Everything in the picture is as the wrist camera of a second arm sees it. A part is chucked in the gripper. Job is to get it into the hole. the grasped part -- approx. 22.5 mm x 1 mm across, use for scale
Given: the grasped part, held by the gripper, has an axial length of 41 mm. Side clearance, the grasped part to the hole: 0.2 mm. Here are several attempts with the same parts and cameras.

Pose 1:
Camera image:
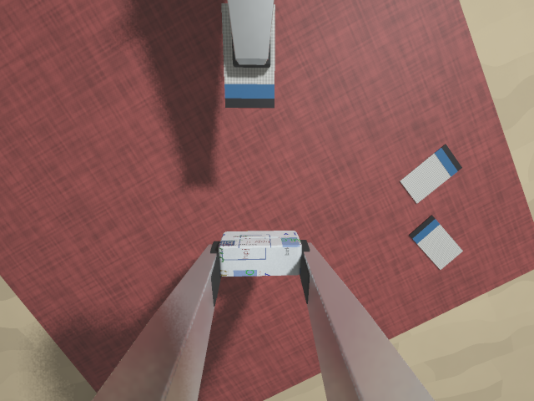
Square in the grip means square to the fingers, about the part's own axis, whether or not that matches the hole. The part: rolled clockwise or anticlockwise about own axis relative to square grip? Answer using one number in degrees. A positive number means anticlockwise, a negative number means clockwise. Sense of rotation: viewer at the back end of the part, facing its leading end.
0
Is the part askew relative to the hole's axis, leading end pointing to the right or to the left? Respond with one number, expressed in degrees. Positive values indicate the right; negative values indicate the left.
0
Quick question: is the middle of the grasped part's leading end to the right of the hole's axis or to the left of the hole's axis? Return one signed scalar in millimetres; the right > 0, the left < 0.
-2.1
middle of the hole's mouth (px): (256, 237)

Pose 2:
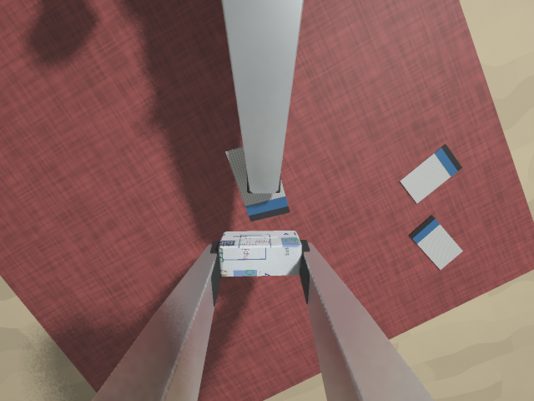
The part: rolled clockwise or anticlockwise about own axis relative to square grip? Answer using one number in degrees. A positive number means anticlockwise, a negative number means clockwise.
-7
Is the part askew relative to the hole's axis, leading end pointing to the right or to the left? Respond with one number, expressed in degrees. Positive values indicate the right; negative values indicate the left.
16
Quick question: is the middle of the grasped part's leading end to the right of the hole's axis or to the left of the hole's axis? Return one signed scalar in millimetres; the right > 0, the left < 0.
7.3
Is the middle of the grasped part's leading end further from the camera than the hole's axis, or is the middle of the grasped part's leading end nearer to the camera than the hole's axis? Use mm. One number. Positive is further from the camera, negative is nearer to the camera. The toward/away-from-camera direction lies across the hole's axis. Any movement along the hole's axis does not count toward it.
9.1
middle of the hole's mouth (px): (256, 237)

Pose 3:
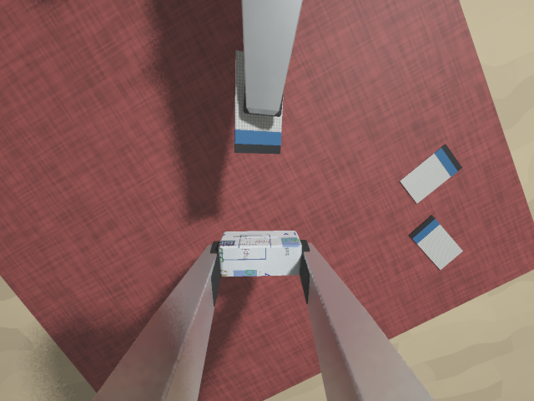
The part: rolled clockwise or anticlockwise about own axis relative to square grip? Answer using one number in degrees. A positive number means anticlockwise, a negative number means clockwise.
21
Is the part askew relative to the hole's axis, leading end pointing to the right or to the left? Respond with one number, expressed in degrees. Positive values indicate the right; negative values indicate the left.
-3
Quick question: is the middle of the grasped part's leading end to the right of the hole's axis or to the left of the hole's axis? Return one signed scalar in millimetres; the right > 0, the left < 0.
1.3
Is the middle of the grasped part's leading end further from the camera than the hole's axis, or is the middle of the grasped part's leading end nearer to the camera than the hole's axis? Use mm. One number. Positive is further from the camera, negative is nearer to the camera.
-5.2
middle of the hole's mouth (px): (256, 237)

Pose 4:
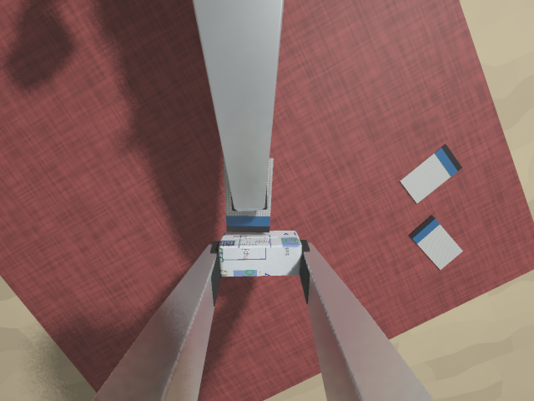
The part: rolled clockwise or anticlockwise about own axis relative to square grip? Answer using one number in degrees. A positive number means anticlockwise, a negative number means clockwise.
0
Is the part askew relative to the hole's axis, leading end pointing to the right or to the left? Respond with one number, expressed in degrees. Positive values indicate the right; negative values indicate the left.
-2
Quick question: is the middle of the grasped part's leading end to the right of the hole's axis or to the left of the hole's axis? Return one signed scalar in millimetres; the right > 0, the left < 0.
-4.5
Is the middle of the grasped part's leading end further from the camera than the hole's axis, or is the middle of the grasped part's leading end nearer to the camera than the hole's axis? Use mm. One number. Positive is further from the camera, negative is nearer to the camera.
2.1
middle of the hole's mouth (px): (256, 237)

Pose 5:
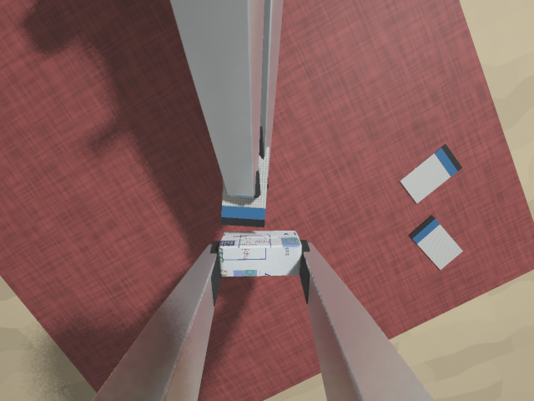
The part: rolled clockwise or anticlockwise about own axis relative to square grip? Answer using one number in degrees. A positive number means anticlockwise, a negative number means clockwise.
18
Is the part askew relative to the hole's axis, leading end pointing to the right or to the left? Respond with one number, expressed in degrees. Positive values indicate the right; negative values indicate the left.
-4
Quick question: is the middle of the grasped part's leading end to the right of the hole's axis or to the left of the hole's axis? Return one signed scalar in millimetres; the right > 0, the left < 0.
-7.1
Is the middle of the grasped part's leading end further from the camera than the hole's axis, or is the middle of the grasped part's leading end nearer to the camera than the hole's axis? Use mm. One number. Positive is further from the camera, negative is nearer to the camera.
0.6
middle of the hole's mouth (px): (256, 237)

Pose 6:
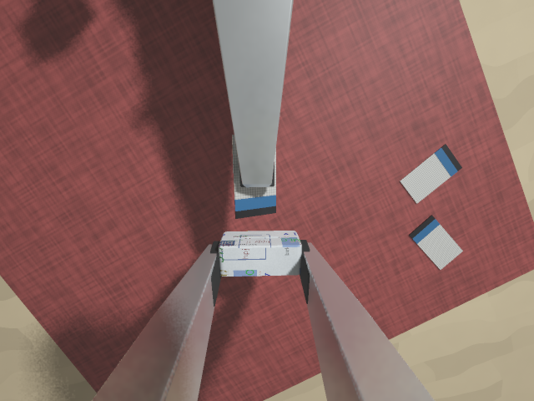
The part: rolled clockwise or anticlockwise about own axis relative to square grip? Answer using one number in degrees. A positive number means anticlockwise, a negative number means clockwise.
24
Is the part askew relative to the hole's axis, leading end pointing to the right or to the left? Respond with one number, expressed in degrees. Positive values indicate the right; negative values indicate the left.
0
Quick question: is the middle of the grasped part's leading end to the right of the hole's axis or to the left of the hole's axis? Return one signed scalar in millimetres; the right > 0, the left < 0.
-0.1
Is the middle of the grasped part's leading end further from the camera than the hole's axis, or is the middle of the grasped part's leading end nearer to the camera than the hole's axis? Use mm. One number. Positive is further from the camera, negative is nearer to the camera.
2.1
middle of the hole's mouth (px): (256, 237)

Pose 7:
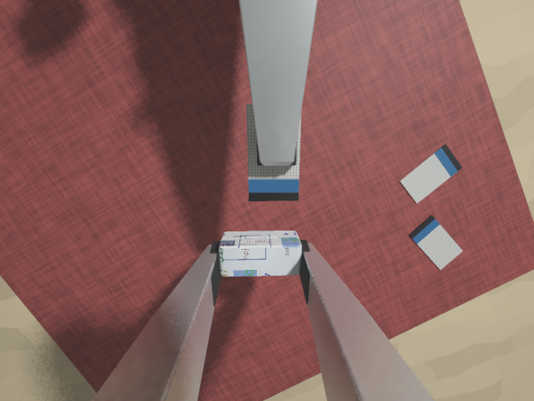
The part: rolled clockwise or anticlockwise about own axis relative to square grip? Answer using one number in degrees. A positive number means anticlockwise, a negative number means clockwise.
0
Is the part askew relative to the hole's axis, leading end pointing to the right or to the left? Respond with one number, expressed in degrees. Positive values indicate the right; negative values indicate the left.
0
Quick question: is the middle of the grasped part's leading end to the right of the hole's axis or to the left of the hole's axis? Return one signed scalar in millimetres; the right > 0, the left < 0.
8.3
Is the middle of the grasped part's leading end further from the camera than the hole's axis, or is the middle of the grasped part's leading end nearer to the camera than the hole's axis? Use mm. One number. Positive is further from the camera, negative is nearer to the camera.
-12.9
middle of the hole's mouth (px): (256, 237)

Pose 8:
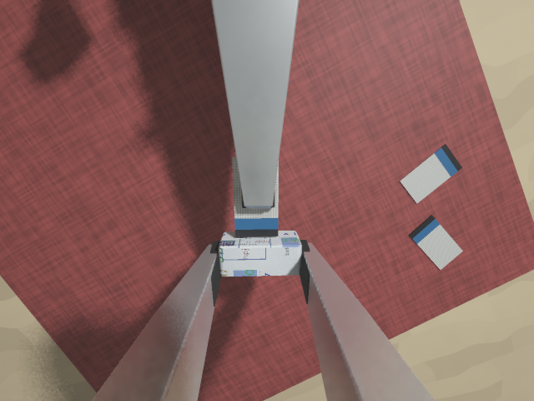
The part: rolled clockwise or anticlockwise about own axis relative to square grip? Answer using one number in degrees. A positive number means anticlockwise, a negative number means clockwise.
0
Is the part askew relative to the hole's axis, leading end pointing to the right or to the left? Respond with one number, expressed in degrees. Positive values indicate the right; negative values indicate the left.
0
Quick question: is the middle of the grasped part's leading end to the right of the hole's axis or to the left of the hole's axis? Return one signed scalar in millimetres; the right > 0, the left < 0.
0.0
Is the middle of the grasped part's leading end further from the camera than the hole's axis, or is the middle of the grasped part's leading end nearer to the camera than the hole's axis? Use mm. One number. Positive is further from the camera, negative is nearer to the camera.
0.0
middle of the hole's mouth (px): (256, 237)
